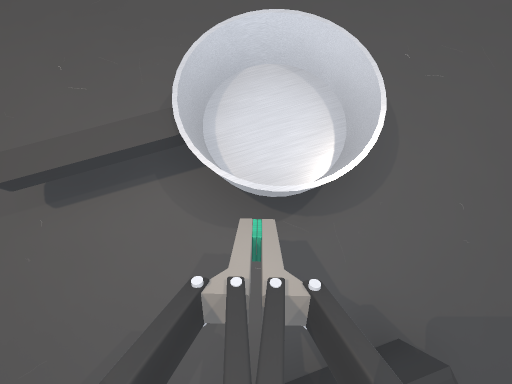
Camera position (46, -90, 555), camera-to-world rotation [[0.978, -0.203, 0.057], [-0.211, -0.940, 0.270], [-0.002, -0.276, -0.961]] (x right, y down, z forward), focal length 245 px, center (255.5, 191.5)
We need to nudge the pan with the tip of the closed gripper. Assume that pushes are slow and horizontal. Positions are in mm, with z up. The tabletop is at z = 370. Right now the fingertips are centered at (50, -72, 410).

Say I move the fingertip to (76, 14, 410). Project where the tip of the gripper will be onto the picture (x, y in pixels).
(267, 99)

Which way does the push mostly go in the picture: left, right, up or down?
up

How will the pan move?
It slides along with almost no turn.

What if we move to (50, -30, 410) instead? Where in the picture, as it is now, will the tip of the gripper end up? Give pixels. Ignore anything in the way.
(242, 165)

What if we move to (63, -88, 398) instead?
(283, 253)

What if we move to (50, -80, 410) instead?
(259, 243)

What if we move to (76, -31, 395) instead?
(281, 167)
